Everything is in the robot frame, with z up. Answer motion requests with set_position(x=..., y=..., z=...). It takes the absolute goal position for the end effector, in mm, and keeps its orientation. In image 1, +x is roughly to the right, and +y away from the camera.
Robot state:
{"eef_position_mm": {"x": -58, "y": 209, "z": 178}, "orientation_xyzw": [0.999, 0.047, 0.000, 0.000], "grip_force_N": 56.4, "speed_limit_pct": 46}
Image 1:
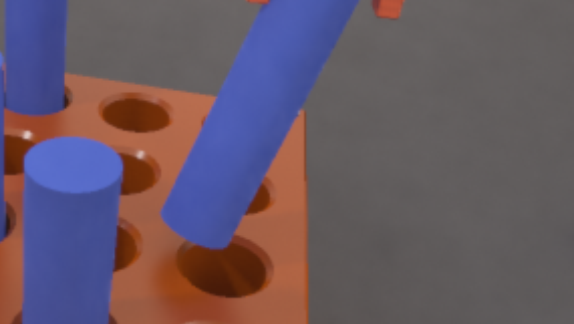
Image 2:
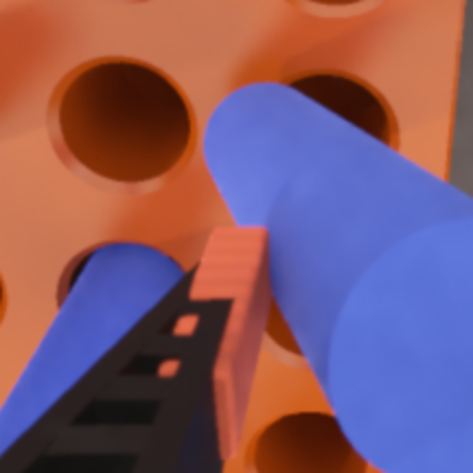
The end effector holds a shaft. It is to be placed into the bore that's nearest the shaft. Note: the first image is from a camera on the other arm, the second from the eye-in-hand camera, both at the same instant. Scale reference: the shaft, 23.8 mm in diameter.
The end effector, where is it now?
{"x": -58, "y": 209, "z": 178}
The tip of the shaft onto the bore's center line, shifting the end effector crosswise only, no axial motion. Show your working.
Now at {"x": -58, "y": 209, "z": 178}
Move by {"x": 11, "y": -3, "z": 0}
x: -58 + 11 = -47
y: 209 - 3 = 206
z: 178 + 0 = 178
Answer: set_position(x=-47, y=206, z=178)
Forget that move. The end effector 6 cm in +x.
set_position(x=2, y=209, z=178)
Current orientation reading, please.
[0.999, 0.047, 0.000, 0.000]
